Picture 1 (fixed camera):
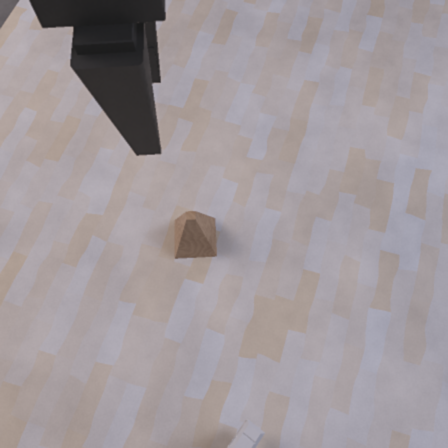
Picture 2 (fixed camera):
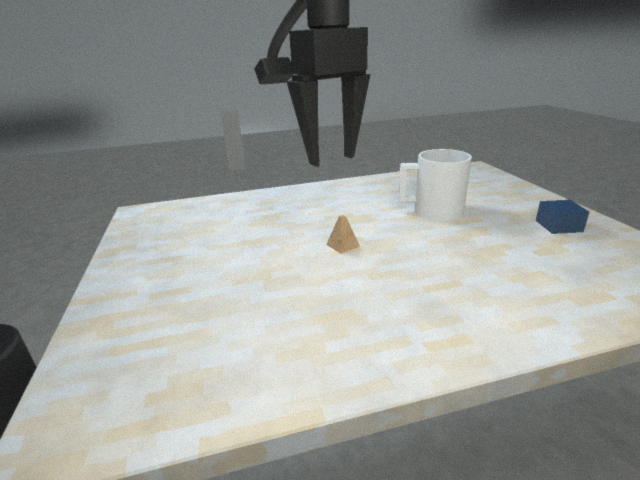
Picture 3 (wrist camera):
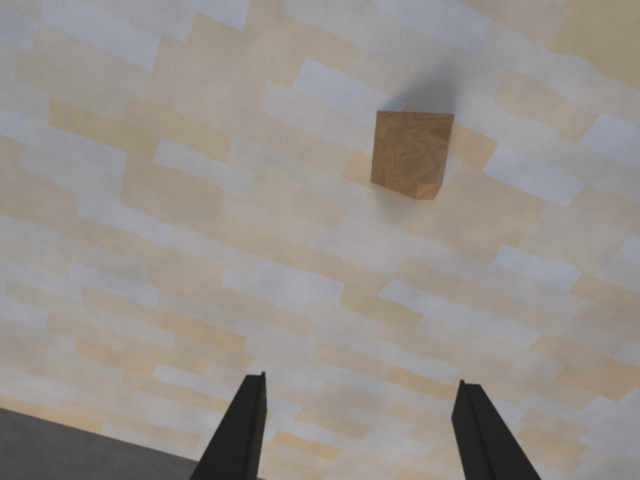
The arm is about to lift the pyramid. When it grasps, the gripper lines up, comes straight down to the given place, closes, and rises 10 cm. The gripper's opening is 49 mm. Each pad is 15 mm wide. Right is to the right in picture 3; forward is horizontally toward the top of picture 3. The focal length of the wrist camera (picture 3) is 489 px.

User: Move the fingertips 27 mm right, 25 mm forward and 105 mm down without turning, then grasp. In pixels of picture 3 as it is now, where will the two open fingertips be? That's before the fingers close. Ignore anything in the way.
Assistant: [359, 155] and [477, 159]

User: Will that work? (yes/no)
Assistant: yes
